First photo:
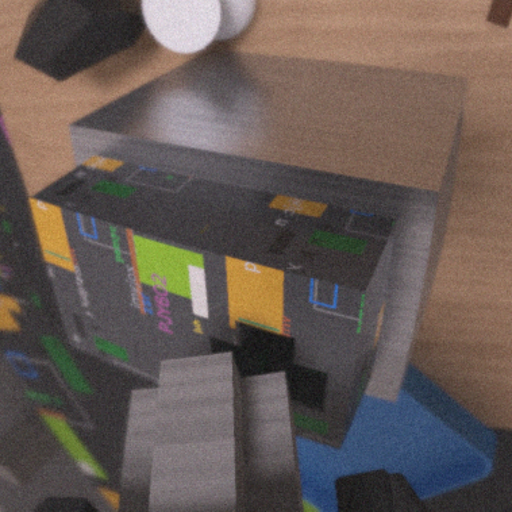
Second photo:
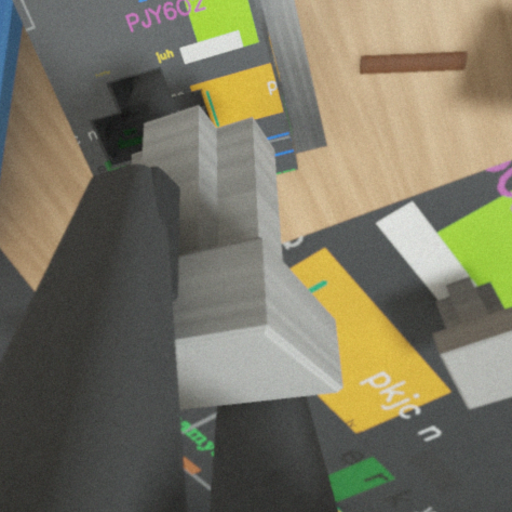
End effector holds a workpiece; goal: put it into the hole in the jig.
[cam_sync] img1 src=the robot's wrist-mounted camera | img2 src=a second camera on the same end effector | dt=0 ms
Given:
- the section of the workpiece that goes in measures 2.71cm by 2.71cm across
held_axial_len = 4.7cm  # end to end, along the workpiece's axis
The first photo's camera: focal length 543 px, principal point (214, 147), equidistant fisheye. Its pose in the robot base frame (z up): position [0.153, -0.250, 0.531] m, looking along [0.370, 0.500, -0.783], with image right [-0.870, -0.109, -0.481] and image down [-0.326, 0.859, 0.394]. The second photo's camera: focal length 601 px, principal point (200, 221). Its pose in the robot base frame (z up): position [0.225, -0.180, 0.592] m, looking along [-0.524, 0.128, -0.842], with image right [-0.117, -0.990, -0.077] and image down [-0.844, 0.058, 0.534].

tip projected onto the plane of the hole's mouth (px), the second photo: (209, 113)
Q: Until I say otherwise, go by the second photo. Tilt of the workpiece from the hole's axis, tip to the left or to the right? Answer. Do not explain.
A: left
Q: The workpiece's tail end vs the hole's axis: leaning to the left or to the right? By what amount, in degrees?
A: right, 11°
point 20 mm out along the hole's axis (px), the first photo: (222, 441)
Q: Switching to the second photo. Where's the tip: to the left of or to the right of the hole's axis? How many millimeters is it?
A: right, 11.7 mm
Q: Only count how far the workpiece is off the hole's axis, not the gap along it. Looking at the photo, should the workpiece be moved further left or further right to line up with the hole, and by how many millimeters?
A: Further left, 11.7 mm
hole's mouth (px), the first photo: (265, 375)
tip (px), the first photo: (214, 400)
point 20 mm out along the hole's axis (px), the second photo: (141, 168)
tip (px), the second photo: (202, 152)
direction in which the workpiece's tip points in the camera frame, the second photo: [0.00, -0.87, 0.49]
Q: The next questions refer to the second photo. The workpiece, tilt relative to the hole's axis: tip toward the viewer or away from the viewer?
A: toward
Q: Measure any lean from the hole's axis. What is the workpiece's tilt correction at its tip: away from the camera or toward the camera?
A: The tip needs 27° away from the camera.
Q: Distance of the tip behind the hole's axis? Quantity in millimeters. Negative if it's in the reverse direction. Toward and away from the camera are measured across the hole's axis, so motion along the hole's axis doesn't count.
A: -8.0
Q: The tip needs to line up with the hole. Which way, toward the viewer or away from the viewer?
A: away
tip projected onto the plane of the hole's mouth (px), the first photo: (262, 329)
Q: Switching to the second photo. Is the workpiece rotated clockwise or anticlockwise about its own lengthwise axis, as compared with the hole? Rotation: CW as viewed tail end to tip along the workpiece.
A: anticlockwise
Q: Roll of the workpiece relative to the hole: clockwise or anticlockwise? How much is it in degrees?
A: anticlockwise, 8°
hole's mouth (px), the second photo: (154, 130)
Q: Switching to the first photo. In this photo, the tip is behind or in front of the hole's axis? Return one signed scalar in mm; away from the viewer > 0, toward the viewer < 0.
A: -13.0
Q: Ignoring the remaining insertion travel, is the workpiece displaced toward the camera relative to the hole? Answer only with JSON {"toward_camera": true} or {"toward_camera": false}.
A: {"toward_camera": true}
